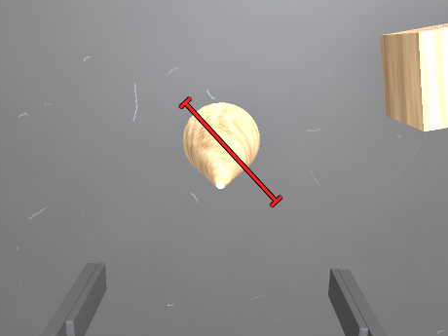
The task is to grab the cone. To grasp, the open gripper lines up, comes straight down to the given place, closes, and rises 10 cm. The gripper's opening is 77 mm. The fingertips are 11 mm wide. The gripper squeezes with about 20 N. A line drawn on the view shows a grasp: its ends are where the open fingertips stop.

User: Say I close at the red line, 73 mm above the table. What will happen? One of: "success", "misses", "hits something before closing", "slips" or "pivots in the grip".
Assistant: slips
